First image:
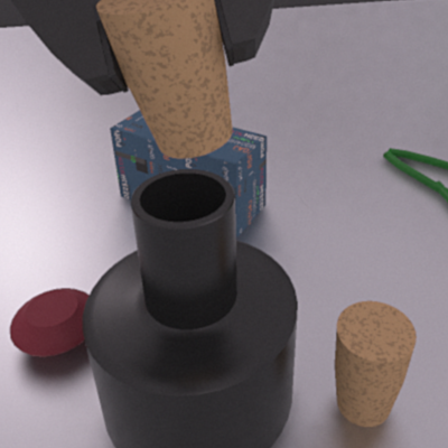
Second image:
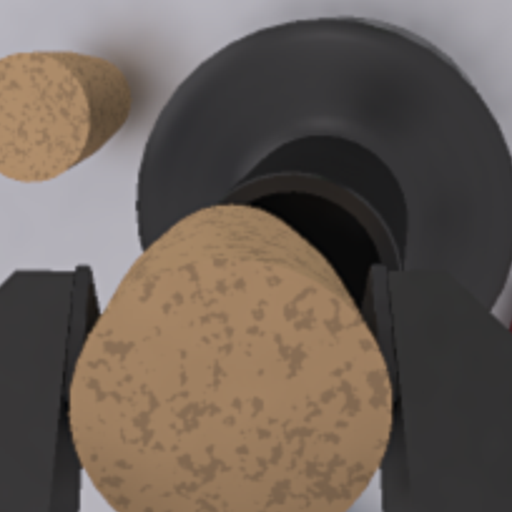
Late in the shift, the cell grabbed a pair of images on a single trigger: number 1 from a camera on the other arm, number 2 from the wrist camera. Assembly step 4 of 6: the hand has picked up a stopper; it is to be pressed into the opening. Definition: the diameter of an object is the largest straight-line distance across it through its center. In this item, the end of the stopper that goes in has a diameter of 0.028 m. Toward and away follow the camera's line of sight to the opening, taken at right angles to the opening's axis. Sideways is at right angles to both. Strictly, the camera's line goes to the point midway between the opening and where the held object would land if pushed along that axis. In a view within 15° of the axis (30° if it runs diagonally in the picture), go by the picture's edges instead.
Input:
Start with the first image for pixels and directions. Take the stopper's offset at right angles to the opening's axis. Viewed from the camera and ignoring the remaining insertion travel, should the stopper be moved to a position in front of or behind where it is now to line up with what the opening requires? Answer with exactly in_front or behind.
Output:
behind
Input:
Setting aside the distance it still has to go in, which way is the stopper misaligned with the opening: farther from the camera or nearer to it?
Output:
Nearer
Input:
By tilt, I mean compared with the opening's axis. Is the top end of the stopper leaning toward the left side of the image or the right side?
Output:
Left side
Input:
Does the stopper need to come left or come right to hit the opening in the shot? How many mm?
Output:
Left, 5 mm
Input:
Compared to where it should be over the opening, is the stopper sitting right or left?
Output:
right
